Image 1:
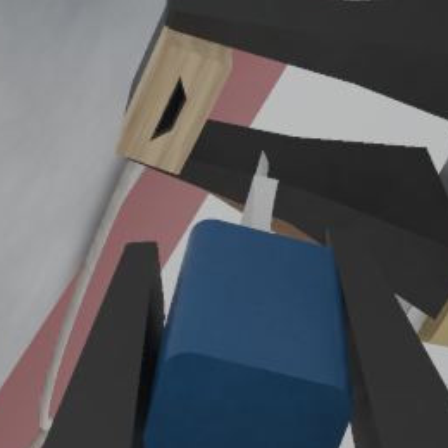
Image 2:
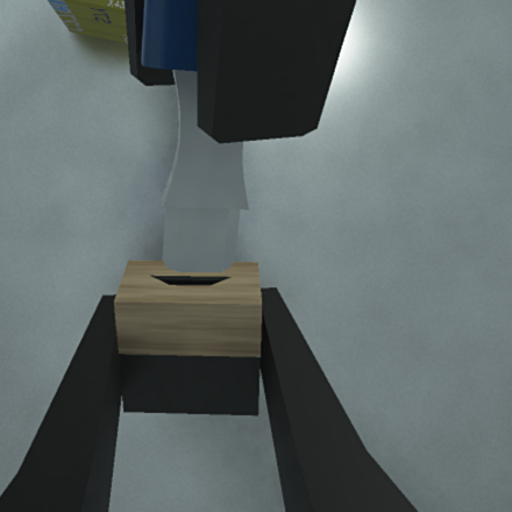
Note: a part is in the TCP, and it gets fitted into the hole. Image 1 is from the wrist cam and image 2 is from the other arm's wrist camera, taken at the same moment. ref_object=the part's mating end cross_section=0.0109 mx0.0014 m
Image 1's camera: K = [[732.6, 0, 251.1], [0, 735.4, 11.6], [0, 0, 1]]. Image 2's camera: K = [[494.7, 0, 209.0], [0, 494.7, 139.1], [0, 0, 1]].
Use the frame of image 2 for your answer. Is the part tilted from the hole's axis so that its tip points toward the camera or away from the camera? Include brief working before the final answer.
Tip at x=198, y=270
10 mm back along its center line: x=204, y=206
If it were straight, that would be at x=197, y=209
The difference has a component of 3.4 px away from the camera
At about 3.22 px/mm, that's 3.4 / 3.22 = 1.1 mm
Its tail end leans asin(1.1 / 10) = 6° that way, so its tip points toward the camera
Final answer: toward

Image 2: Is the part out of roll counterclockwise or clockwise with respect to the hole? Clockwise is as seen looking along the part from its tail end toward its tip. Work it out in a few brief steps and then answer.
Across its tip, its midline runs from x=168, y=269 to x=228, y=270
Matched to the hole, that would run from x=168, y=267 to x=229, y=273
So it's rolled about 10° counterclockwise
Final answer: counterclockwise

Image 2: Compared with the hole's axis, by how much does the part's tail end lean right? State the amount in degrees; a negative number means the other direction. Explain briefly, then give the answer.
Tip at x=198, y=270
10 mm back along its center line: x=204, y=206
If it were straight, that would be at x=197, y=209
The difference has a component of 7.0 px right
At about 7.0 px/mm, that's 7.0 / 7.0 = 1.0 mm
Its tail end leans asin(1.0 / 10) = 6° that way, so its tip points left
Final answer: 6

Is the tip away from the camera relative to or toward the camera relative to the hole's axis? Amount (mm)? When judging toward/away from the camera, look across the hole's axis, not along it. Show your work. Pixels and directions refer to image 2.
Image 2: tip at x=198, y=270, hole at x=190, y=280
Image 1: tip at x=259, y=174, hole at x=171, y=112
Let g be the gap along the axis, d the offset away from image 2's camera, and s the offset to the right in image 2
s ≈ 1.4 mm
In image 2 it looks 1.4 mm out along the axis: 0.82 g + 0.57 d - 0.01 s = 1.4
In image 1 it looks 16.3 mm across the axis (right is positive): -0.98 d + 0.18 s = 16.3
Solving: g = 13.1 mm, d = -16.4 mm
Final answer: 16.4 mm toward
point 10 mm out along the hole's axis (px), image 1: x=167, y=144
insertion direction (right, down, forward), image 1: [-0.02, -0.44, 0.90]
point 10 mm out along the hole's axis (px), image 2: x=189, y=233
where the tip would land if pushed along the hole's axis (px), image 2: x=200, y=342
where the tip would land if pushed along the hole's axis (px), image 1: x=257, y=129
